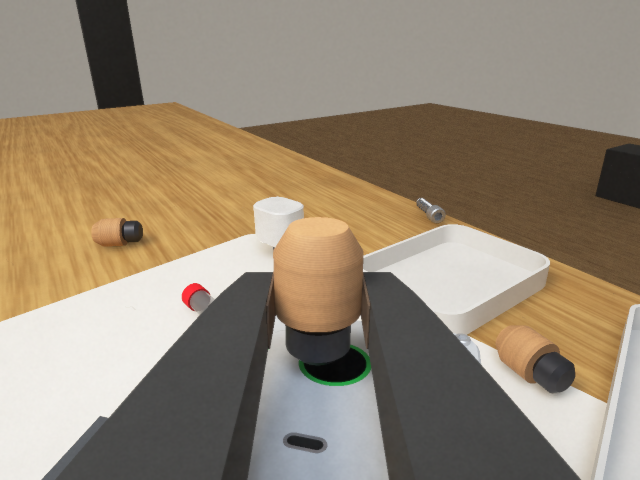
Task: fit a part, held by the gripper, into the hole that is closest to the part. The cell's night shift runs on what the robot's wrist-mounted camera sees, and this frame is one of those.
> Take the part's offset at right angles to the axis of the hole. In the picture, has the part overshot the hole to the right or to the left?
It has overshot to the left.
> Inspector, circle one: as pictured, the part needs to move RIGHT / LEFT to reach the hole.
Right
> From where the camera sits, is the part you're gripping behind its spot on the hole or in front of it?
In front
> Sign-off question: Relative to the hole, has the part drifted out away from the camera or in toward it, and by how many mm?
In toward the camera, 3.6 mm
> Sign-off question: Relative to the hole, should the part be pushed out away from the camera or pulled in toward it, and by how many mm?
Out away from the camera, 3.6 mm
